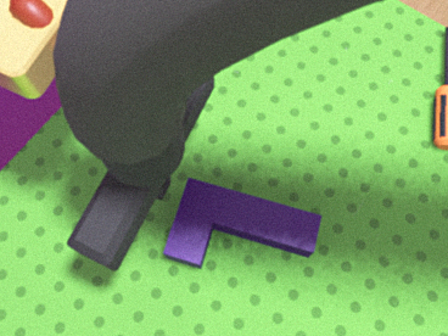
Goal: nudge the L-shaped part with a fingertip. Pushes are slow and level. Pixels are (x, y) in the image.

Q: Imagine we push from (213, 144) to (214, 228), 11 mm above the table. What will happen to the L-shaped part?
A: It slides, and turns counterclockwise by about 30° (seen from above).

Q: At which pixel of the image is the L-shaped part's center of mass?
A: (234, 222)

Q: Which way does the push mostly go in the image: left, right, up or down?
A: down
